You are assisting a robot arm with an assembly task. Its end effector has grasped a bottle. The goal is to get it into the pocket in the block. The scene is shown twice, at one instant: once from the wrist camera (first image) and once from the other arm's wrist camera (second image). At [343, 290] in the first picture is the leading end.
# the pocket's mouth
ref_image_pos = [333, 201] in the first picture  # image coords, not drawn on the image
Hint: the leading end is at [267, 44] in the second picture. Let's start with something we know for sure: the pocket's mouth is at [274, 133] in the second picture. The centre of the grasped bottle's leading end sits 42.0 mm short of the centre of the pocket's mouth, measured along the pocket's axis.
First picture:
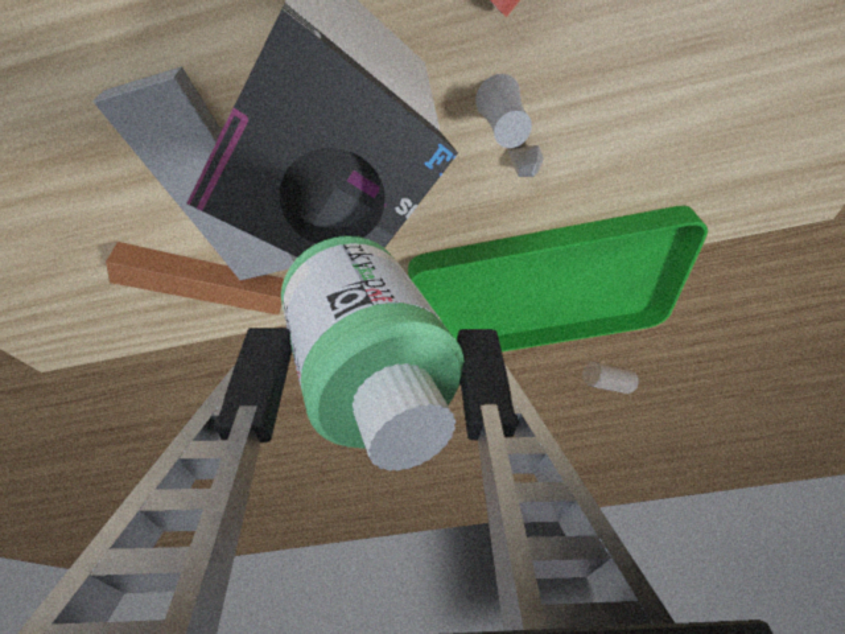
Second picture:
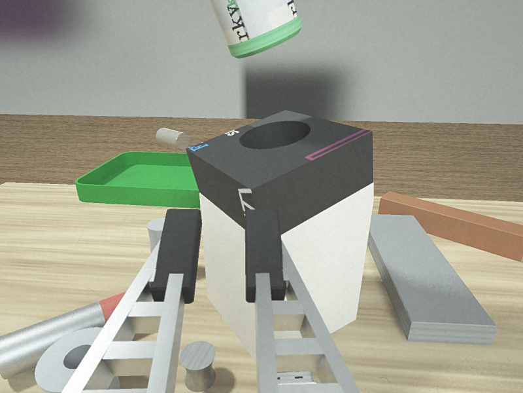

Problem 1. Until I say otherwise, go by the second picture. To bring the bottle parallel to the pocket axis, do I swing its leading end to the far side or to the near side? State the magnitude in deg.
near side, 1°
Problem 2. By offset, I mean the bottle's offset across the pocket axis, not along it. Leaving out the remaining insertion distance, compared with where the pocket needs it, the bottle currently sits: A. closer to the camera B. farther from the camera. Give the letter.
B
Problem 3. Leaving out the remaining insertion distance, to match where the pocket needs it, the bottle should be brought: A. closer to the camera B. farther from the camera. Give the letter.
A
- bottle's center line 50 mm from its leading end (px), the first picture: [398, 407]
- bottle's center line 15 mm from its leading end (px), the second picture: [255, 11]
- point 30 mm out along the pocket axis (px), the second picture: [264, 74]
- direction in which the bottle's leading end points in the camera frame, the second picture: [0.36, 0.79, 0.49]
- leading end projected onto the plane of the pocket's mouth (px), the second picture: [280, 127]
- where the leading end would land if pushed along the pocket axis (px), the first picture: [335, 224]
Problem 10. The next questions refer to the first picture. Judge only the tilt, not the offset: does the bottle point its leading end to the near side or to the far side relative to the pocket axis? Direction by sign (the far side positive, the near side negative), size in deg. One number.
5
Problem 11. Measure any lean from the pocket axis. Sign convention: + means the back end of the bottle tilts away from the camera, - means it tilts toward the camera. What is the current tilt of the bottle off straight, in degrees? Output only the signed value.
-5
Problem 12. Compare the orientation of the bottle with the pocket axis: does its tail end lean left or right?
right
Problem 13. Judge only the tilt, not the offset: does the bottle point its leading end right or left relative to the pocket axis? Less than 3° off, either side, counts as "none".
left
